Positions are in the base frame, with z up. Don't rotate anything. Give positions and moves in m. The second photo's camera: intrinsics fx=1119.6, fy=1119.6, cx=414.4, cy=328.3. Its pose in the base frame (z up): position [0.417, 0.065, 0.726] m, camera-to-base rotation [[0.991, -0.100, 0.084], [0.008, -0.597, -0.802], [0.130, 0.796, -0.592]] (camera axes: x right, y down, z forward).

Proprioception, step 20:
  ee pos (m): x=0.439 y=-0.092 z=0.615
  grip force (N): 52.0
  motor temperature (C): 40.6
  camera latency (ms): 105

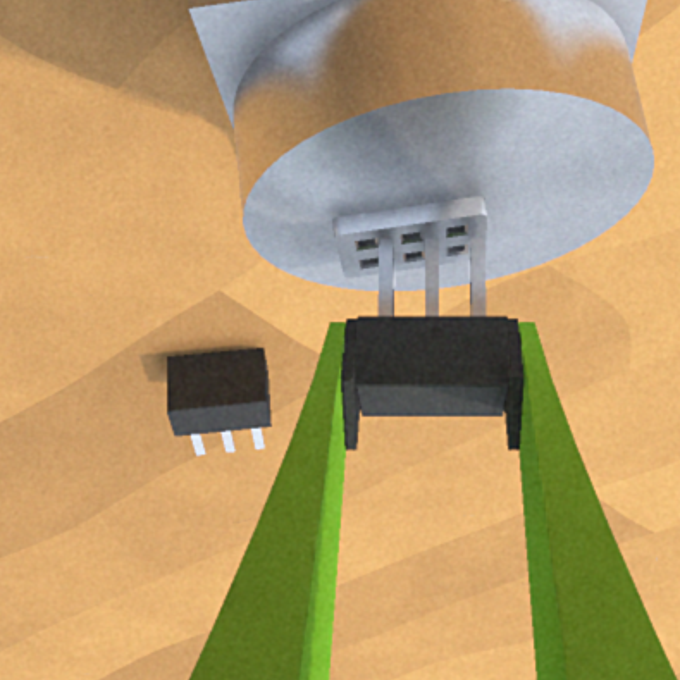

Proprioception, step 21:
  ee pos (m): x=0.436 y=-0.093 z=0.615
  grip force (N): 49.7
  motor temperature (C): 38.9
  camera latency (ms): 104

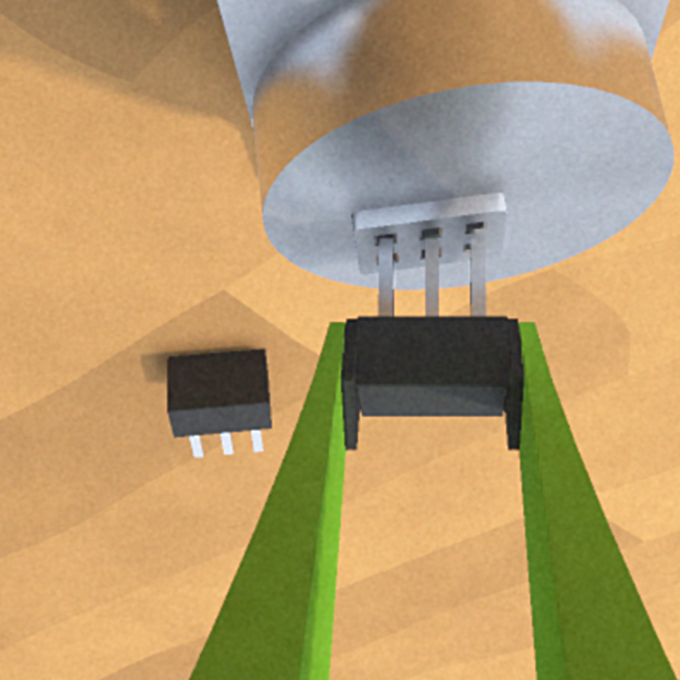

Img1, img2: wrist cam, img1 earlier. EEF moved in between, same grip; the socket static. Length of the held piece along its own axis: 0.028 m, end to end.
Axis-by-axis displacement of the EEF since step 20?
x=-0.003 y=-0.001 z=0.000
